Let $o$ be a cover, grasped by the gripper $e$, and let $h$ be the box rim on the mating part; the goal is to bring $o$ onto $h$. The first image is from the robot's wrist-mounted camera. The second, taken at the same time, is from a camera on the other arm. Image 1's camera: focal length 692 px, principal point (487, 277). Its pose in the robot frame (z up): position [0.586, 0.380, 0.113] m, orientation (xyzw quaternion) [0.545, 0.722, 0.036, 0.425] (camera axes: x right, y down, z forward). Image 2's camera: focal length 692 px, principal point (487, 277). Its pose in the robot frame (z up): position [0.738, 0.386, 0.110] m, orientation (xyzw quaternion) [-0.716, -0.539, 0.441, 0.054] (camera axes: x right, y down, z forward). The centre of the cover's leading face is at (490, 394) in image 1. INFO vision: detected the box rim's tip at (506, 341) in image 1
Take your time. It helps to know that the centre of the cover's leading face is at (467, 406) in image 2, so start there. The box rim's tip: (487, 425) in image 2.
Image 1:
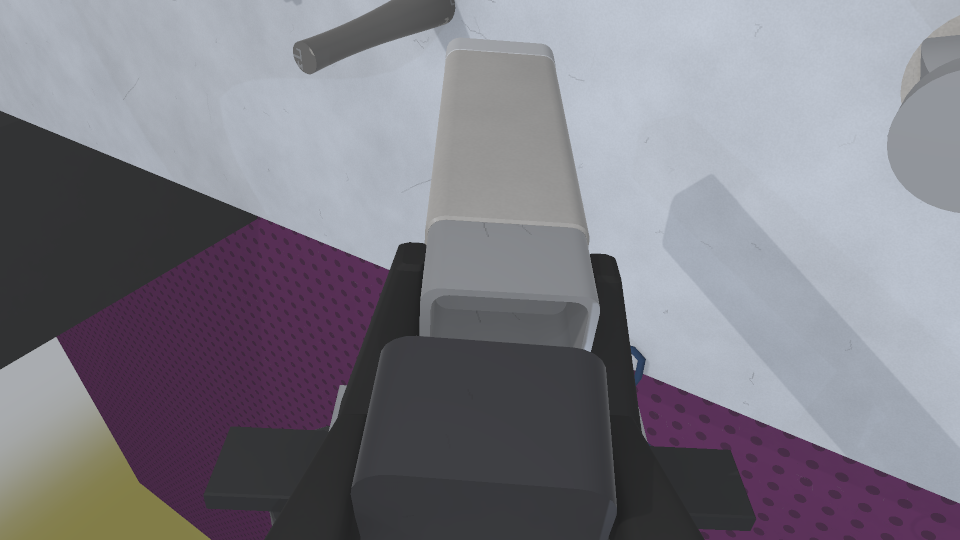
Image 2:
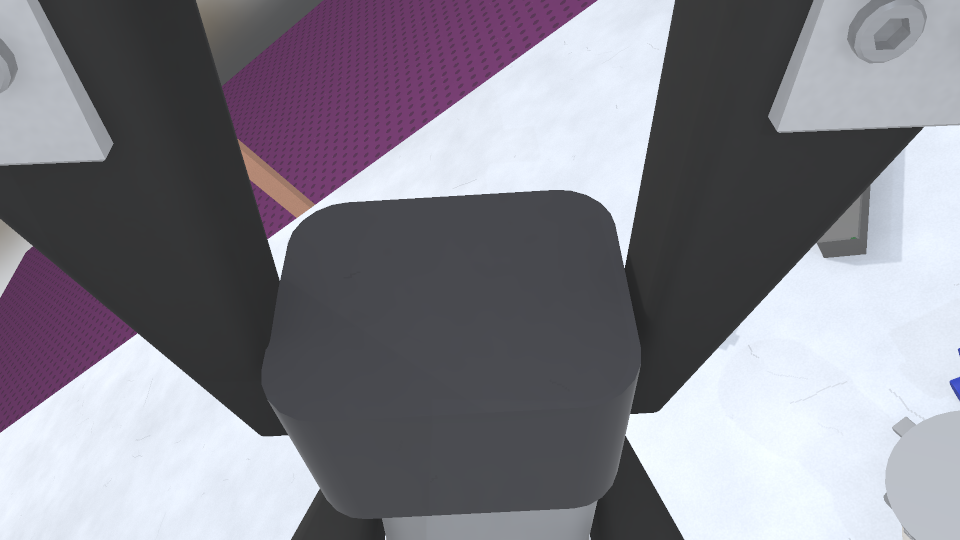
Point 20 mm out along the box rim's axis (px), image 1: (508, 424)
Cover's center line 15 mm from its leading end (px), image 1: (485, 468)
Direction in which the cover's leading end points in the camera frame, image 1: [0.06, -0.70, 0.71]
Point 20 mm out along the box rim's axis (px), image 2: (487, 341)
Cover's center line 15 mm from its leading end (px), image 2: (458, 346)
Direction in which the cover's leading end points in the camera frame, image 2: [0.05, 0.64, 0.77]
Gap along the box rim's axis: 10.2 mm
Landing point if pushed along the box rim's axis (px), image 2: (469, 446)
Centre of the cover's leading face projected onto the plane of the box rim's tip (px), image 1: (490, 354)

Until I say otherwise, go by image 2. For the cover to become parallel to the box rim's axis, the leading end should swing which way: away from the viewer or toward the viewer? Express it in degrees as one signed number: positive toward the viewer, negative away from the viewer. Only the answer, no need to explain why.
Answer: +6

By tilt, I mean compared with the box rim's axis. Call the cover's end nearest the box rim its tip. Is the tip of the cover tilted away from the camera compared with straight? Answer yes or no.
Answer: yes

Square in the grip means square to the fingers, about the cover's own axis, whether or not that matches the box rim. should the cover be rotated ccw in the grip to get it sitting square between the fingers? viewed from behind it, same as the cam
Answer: yes

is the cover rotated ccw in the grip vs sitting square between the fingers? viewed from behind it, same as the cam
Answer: no

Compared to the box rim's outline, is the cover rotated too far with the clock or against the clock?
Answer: against

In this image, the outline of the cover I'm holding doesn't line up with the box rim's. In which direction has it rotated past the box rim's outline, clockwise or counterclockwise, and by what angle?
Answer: Counterclockwise, 2°.

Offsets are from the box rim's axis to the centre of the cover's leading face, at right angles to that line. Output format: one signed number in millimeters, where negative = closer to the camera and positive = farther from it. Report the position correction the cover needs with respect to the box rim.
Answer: 3.6

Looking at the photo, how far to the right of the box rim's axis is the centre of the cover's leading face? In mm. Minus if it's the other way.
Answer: -2.9
